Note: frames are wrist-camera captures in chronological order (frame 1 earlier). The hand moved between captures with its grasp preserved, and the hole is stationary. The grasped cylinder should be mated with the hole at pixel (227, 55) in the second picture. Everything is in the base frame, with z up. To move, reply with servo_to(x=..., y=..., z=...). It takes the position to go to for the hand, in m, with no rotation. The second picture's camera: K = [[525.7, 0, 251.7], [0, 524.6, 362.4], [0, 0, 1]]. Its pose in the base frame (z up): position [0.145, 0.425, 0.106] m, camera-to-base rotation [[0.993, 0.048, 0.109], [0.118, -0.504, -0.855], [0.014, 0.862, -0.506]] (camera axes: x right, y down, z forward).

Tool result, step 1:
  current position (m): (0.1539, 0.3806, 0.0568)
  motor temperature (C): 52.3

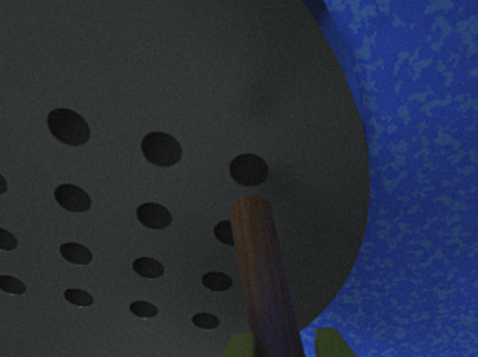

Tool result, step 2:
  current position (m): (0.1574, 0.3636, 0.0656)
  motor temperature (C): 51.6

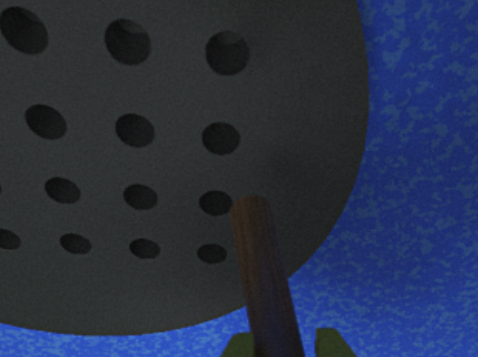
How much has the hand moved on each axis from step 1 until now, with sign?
(0.0035, -0.0170, 0.0088)

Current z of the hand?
0.0656 m
